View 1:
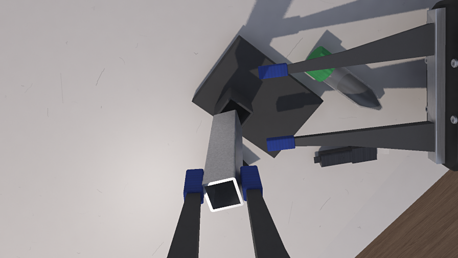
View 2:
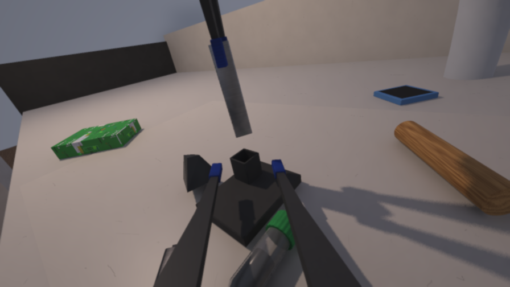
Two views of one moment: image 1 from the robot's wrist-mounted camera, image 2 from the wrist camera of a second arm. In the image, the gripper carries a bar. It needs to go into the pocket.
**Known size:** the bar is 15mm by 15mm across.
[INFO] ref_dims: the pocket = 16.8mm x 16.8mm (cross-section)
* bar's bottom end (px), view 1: [227, 123]
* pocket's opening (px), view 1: [233, 115]
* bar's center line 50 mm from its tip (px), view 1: [224, 165]
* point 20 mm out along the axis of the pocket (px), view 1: [234, 126]
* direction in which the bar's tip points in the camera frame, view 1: [0.01, -0.42, 0.91]
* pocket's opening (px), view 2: [244, 155]
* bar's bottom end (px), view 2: [243, 132]
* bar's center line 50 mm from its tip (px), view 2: [227, 76]
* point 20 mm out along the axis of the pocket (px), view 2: [239, 136]
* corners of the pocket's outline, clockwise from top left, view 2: [231, 157], [243, 149], [256, 153], [244, 162]
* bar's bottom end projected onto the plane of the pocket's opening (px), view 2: [247, 152]
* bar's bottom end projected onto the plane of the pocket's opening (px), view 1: [227, 112]

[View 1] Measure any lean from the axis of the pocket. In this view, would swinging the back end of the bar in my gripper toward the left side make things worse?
Yes

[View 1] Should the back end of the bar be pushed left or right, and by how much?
Right, 2°

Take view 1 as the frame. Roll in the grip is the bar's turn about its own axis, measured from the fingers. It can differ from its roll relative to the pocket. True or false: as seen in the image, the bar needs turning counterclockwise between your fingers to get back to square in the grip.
False

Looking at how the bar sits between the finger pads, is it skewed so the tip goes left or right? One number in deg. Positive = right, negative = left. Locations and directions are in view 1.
+4

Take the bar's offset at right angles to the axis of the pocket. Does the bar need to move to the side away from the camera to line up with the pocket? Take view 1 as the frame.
Yes

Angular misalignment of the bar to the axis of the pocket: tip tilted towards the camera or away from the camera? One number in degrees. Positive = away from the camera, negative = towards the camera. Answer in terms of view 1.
-4
